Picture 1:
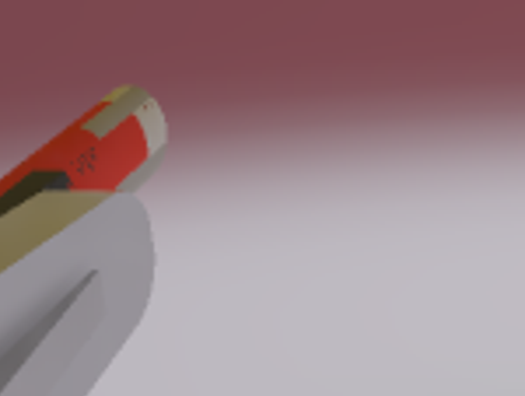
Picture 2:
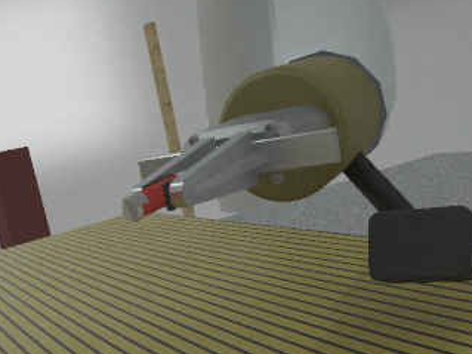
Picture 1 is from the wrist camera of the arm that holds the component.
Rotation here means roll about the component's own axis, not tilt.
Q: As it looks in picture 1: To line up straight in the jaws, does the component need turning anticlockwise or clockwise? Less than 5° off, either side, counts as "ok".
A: Anticlockwise
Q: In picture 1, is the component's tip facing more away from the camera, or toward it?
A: Away
